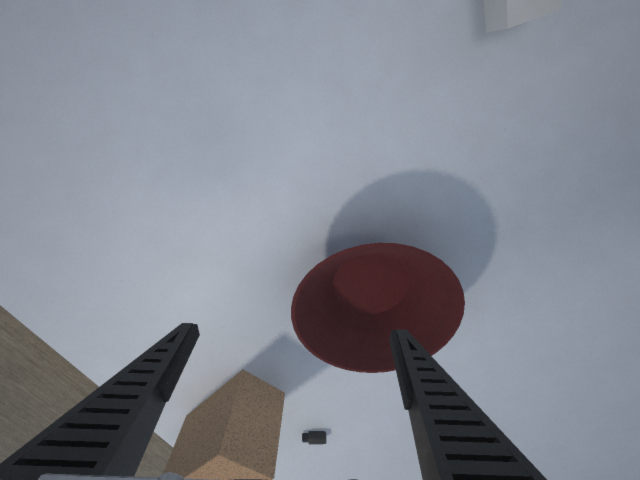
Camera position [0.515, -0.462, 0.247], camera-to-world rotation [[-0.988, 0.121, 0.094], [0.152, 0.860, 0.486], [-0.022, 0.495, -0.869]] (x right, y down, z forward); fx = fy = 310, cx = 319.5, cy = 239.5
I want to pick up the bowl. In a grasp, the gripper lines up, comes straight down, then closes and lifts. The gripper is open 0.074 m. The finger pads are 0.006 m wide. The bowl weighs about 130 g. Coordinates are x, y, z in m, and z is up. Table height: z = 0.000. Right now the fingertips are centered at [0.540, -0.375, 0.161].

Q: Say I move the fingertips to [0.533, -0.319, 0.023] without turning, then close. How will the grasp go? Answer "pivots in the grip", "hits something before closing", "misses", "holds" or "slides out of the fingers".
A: pivots in the grip

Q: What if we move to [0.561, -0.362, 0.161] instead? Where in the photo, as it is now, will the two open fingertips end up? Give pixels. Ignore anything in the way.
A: [160, 355] and [339, 361]

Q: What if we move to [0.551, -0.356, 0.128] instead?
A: [213, 310] and [358, 314]

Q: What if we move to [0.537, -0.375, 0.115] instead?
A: [236, 261] and [379, 266]

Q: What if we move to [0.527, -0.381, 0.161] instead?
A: [225, 312] and [424, 319]
